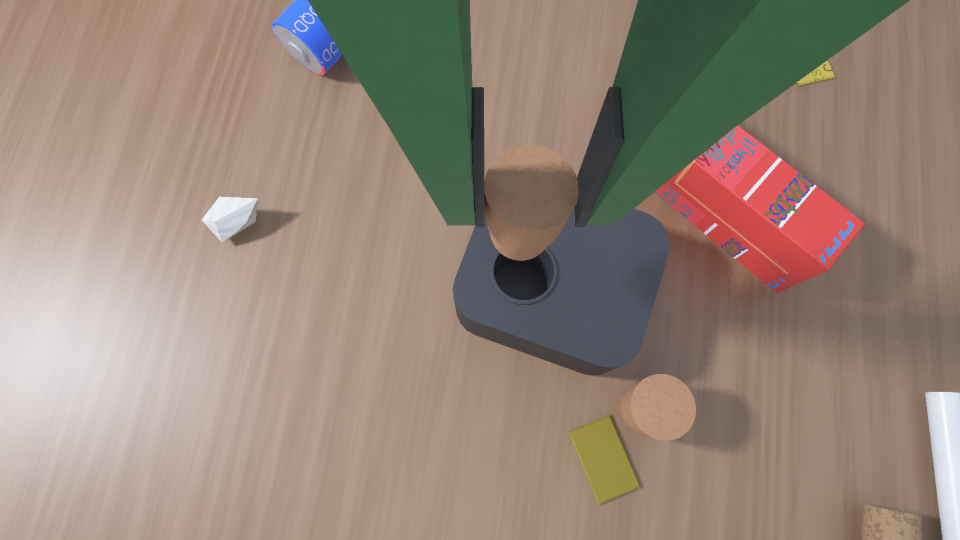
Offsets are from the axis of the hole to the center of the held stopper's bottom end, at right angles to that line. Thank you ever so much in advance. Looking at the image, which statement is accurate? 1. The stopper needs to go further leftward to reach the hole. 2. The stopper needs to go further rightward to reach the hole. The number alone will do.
2

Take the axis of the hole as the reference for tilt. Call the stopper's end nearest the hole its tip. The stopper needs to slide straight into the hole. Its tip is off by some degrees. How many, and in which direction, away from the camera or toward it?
3.5 degrees, toward the camera.

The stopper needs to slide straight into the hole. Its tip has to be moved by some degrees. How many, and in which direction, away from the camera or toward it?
3.5 degrees, away from the camera.

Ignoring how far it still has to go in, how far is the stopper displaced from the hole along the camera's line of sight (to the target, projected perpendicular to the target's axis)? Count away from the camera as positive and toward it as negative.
-1.7 mm
